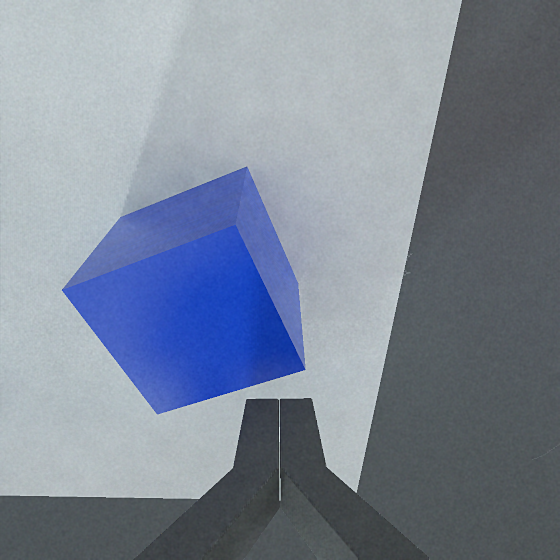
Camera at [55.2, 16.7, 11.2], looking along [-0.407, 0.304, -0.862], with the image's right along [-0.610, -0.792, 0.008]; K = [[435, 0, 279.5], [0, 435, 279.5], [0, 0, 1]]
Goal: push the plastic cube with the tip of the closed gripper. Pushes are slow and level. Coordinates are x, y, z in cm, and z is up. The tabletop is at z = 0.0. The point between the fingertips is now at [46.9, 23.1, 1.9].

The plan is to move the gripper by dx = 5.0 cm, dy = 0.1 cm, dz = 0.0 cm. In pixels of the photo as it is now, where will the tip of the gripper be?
[159, 314]

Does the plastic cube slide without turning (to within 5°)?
No.

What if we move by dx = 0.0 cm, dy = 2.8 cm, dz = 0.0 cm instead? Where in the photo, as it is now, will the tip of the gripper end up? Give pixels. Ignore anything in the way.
[211, 457]

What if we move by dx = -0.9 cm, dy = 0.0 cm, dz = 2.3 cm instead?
[300, 504]

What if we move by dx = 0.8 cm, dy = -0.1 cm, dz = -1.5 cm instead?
[266, 369]

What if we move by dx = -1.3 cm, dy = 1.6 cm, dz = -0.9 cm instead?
[265, 441]
